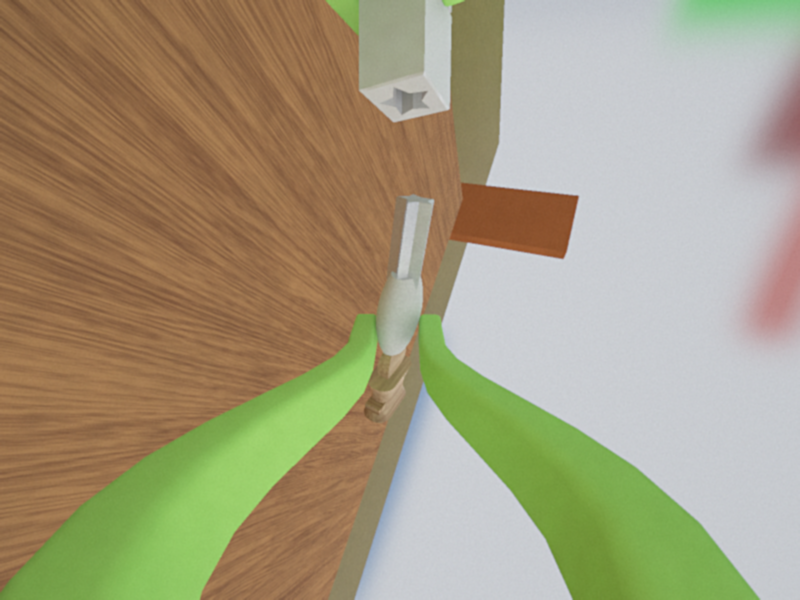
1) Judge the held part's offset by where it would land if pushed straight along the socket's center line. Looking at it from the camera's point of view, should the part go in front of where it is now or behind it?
front
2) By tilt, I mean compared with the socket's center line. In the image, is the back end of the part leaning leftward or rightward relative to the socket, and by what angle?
Leftward, 8°
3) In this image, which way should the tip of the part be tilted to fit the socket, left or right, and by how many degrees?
Left, 8 degrees
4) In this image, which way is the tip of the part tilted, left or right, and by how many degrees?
Right, 8 degrees
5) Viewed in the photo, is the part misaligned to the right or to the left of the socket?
Right
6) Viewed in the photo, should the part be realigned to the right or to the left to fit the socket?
Left
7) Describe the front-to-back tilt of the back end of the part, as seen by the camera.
Leaning away from the camera
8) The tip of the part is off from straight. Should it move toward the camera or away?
away
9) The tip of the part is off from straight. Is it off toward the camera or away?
toward
